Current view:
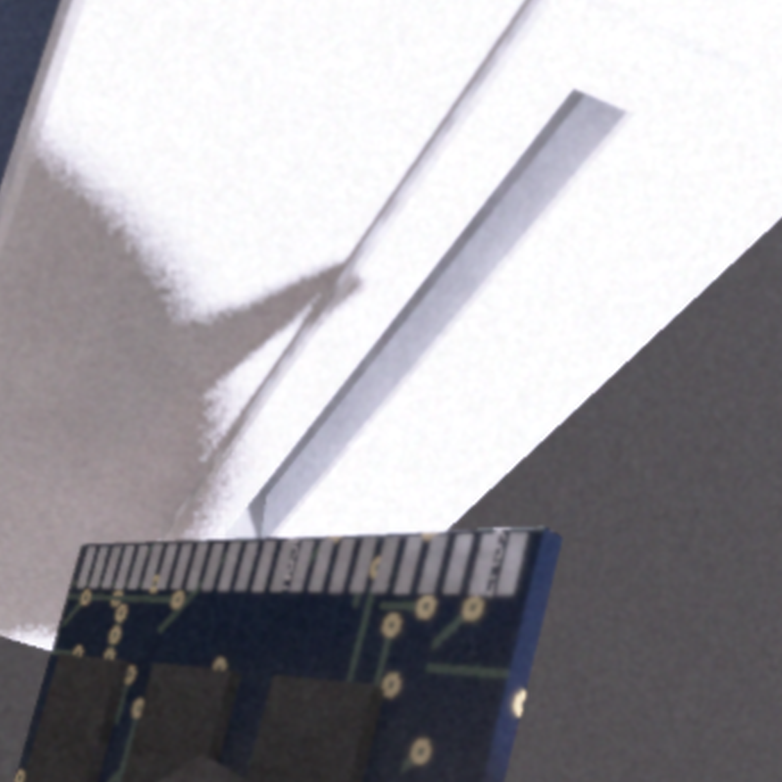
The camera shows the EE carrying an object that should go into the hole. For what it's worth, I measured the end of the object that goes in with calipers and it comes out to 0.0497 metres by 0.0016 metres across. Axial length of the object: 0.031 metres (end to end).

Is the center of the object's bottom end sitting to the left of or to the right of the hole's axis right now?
left
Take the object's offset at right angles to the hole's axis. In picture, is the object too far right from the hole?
No
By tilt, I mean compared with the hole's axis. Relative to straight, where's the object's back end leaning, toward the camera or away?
It's leaning away from the camera.
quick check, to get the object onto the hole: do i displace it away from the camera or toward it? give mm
toward the camera, 4 mm
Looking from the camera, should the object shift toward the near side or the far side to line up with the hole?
Near side
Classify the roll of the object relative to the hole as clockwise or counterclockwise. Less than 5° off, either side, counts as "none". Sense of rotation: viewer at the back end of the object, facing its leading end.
clockwise
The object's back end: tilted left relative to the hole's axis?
yes
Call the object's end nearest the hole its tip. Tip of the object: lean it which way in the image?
Left
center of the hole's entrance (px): [378, 376]
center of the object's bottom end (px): [270, 539]
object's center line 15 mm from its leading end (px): [215, 745]
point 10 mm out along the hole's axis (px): [369, 490]
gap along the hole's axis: 12 mm
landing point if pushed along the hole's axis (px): [287, 403]
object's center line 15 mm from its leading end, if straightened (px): [246, 732]
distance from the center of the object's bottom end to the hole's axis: 7 mm
